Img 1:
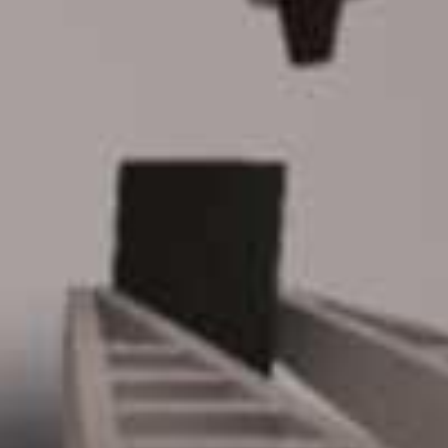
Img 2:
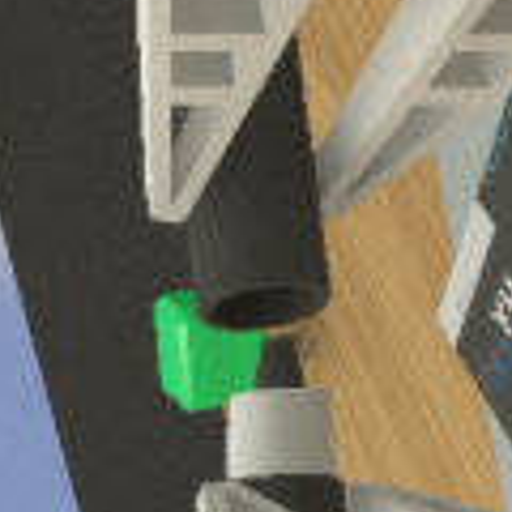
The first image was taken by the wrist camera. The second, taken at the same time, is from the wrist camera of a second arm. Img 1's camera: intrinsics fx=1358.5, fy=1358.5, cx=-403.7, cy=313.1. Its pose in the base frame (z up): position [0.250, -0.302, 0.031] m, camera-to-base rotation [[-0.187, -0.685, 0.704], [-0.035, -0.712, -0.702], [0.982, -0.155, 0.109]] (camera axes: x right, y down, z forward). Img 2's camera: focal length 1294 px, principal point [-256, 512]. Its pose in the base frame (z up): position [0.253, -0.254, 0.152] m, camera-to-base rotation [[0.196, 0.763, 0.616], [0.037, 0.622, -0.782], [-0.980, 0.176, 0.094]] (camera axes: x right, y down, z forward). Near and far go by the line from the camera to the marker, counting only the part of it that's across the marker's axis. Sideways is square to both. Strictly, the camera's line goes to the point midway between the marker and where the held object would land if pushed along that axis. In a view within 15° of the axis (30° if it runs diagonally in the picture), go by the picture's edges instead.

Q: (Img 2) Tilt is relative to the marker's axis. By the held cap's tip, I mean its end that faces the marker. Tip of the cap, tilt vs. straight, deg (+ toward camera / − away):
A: 10°

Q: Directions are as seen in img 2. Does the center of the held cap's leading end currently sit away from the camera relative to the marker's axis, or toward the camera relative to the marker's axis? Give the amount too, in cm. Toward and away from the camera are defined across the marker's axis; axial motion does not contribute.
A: away, 1.31 cm

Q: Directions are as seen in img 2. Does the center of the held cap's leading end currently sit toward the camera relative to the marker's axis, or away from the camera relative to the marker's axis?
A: away
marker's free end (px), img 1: [310, 62]
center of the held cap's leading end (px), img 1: [201, 161]
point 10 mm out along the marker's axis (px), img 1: [312, 179]
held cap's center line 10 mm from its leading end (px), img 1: [194, 267]
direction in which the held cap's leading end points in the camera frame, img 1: [0.00, -0.99, -0.14]
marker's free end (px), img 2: [277, 341]
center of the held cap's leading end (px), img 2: [263, 308]
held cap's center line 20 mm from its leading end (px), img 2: [244, 153]
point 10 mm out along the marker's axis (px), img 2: [274, 247]
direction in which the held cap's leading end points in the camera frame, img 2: [0.01, 0.97, -0.26]
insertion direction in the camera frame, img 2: [0.00, 1.00, -0.08]
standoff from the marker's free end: 0.65 cm
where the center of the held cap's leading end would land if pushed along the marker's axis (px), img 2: [265, 364]
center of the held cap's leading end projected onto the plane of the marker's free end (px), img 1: [200, 92]
